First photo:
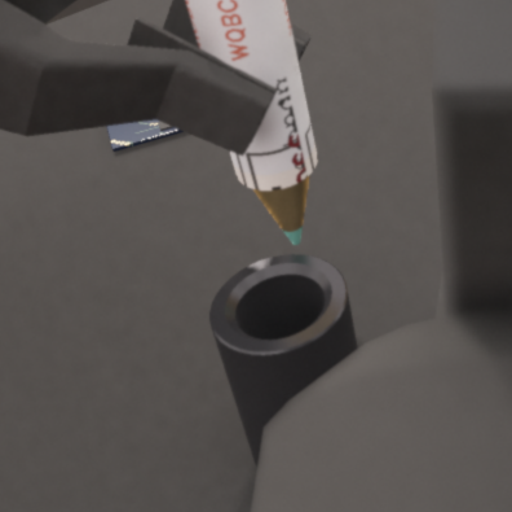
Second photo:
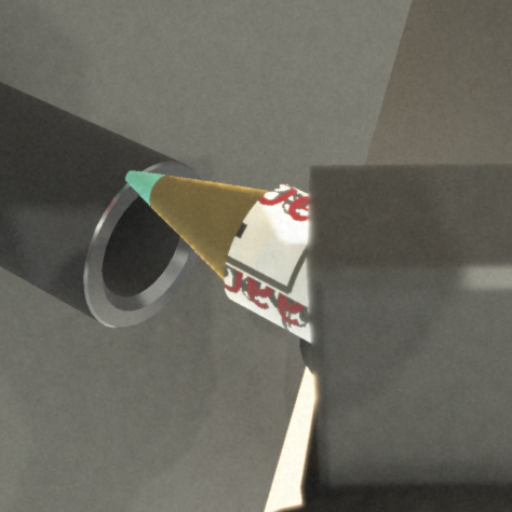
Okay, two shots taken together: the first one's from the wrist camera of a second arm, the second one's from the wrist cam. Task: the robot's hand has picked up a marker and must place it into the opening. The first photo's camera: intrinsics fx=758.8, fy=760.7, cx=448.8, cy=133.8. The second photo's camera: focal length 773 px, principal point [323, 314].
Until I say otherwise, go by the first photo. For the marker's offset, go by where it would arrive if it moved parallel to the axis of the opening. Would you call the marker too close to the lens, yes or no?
No
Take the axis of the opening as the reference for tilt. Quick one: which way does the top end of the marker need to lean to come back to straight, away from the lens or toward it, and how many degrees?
Away from the lens, 3°
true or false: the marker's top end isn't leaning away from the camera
true
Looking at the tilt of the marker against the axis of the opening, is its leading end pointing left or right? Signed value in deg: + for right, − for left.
1
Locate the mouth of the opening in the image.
[279, 299]
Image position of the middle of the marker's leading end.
[296, 242]
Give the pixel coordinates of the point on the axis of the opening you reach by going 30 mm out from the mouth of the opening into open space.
[253, 193]
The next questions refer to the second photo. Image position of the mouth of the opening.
[152, 247]
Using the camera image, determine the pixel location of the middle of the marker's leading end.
[129, 176]
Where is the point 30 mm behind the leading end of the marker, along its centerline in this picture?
[294, 260]
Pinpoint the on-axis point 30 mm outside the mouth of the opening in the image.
[297, 320]
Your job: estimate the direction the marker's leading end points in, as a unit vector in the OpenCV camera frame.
[-0.84, -0.45, 0.29]
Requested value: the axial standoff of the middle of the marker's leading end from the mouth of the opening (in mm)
1.2 mm
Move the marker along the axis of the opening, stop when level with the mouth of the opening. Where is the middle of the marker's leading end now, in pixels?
[123, 173]
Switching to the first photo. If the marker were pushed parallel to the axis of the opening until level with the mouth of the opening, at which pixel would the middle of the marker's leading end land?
[297, 246]
